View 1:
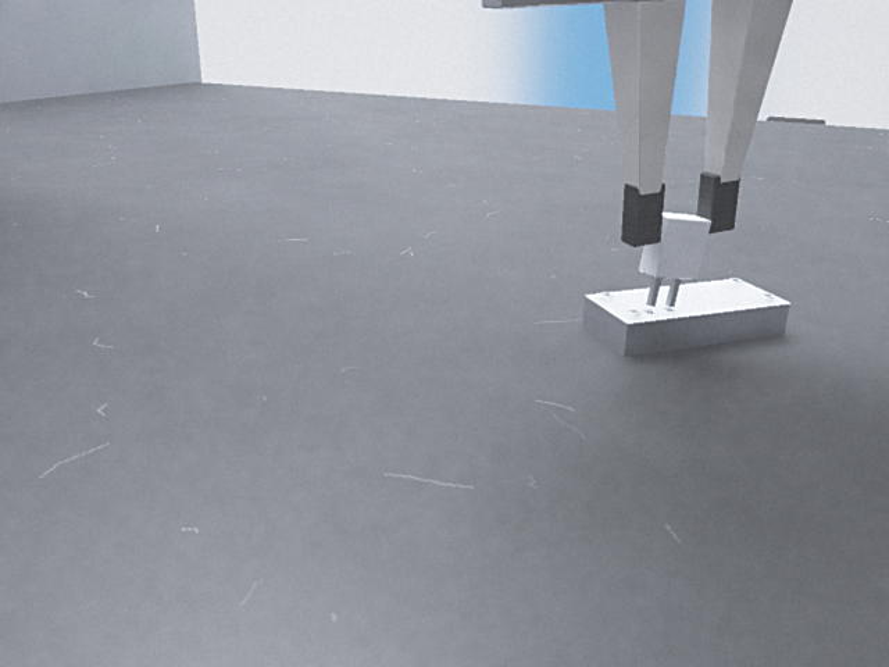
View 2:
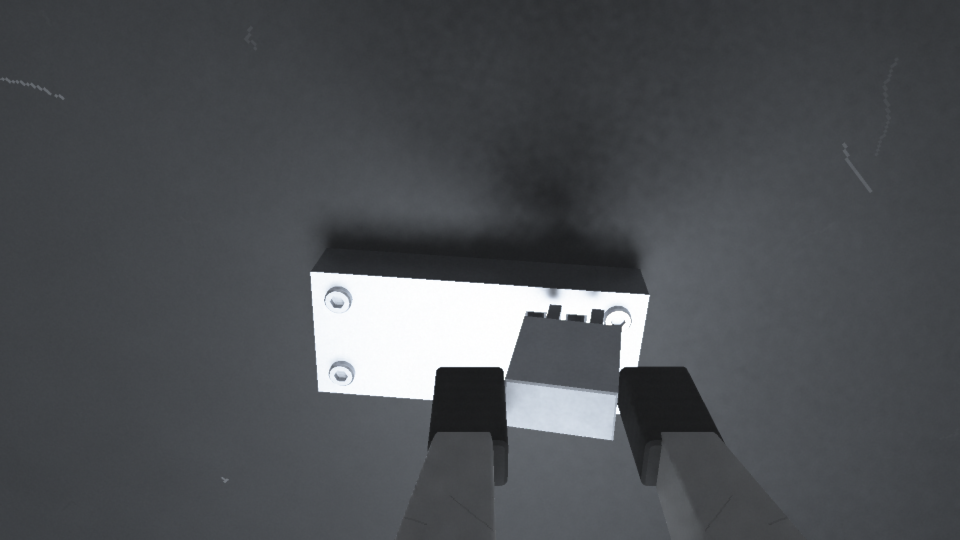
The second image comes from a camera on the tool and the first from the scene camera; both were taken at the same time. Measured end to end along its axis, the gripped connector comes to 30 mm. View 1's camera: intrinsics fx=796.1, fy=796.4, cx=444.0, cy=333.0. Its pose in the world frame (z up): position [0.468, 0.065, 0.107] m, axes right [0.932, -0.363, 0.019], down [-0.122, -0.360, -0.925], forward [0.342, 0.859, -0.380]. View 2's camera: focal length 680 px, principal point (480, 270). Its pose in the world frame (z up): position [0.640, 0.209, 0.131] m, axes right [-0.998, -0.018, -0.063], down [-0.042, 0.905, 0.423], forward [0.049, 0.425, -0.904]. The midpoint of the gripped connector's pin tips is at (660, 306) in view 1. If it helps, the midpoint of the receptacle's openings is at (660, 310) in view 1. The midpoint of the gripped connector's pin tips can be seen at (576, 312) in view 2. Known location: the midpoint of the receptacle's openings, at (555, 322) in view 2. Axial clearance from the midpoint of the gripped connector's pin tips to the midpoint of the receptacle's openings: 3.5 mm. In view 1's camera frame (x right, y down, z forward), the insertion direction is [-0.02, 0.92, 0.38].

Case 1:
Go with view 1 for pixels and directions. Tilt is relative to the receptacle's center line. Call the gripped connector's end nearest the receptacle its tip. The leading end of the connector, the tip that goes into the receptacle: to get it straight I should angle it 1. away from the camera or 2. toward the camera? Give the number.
1

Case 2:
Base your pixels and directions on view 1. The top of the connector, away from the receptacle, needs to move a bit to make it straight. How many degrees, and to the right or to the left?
5.7° to the left

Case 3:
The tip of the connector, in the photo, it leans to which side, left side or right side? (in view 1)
left

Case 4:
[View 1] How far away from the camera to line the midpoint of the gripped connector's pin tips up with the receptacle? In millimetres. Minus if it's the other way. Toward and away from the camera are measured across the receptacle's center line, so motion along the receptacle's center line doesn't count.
6

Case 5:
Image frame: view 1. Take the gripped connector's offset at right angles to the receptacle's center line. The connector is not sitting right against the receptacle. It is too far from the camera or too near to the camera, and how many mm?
Too near to the camera, by 6 mm.

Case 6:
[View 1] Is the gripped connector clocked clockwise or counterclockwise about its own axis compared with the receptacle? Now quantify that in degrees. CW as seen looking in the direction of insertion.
counterclockwise, 2.6°
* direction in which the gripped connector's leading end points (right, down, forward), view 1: [-0.15, 0.94, 0.30]
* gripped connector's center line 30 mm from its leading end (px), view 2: (559, 409)
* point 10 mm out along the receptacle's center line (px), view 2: (557, 348)
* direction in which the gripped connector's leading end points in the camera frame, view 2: [0.21, -0.44, 0.87]
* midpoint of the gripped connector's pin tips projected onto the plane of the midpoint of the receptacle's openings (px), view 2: (575, 303)
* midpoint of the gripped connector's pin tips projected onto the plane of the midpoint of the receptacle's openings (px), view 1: (659, 315)

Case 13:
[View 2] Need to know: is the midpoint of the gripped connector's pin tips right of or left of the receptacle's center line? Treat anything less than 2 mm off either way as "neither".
right

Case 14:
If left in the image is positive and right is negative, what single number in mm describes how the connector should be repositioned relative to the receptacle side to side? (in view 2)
+4 mm
